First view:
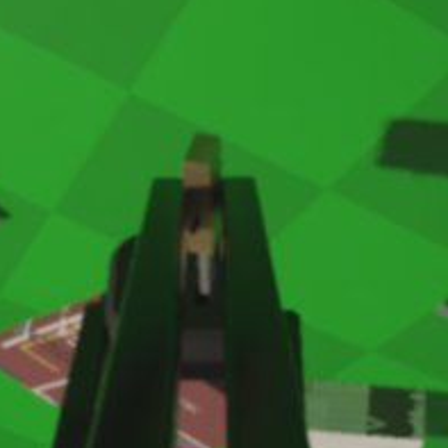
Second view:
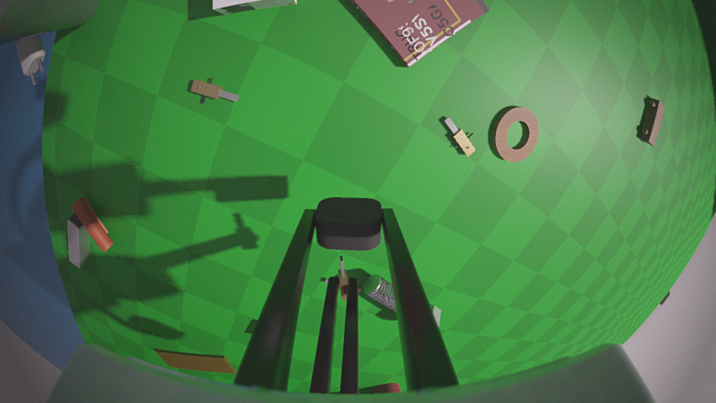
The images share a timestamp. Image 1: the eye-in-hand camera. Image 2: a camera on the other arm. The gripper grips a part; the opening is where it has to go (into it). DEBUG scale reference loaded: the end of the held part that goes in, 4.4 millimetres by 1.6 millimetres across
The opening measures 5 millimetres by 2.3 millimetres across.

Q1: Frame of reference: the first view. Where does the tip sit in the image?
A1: (207, 285)
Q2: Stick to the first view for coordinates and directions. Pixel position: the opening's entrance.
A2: (201, 294)
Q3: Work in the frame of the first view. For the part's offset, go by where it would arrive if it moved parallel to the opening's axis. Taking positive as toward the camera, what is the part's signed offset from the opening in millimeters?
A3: +4 mm
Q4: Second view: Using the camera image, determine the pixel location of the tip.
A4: (341, 258)
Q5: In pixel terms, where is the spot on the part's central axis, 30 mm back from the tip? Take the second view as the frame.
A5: (343, 291)
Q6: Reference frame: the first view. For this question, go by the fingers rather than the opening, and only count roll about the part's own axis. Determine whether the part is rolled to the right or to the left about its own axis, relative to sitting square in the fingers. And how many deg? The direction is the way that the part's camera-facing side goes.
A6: Can't tell exactly from this view: probably between 31° left and 1° left. I'd look again from closer, or from another side.
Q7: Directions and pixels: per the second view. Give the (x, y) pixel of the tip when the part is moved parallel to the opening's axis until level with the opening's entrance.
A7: (340, 245)
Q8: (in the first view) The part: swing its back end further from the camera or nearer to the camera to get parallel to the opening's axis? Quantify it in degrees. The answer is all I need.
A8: nearer, 7°
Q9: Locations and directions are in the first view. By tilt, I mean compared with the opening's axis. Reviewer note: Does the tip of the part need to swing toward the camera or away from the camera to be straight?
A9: The tip needs to swing 7° away from the camera.
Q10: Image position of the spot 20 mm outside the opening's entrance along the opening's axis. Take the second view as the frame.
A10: (345, 268)
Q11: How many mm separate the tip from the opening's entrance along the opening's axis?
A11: 9 mm
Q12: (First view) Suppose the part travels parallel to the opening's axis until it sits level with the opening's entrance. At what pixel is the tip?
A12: (208, 310)
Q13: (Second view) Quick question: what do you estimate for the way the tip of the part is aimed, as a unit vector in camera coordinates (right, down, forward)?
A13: [-0.01, -0.83, -0.55]
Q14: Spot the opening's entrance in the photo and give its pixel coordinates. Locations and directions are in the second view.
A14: (344, 240)
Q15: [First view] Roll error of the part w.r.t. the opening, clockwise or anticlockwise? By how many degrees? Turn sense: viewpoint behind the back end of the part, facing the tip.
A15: Can't tell exactly from this view: somewhere between 20° clockwise and 10° anticlockwise. I'd look again from closer, or from another side.
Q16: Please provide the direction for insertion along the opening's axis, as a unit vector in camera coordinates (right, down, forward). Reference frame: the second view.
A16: [0.00, -0.89, -0.45]
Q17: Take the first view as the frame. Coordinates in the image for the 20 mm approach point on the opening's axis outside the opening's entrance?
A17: (198, 234)
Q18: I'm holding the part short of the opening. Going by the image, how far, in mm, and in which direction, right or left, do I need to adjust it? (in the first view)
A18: 1 mm, left
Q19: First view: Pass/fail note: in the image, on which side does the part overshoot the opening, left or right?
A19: Right
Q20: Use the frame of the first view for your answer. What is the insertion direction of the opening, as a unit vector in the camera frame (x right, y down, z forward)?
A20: [0.03, 0.67, 0.74]
